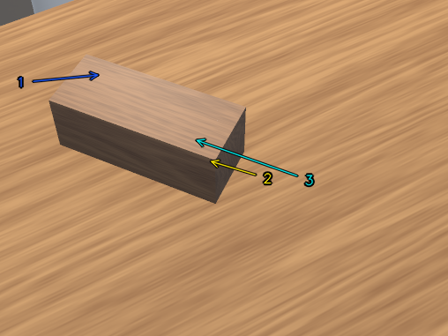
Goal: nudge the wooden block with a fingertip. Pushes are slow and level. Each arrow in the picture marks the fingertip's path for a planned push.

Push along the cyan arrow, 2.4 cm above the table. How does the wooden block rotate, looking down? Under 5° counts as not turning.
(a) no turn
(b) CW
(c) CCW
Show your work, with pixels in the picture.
The push goes from (297, 175) to (197, 140).
In the picture, it goes mostly left.
The center of mass is at (148, 126).
The push's line passes through the center of mass.
Pushing left, through the center of mass, slides it with almost no turn.
Answer: a
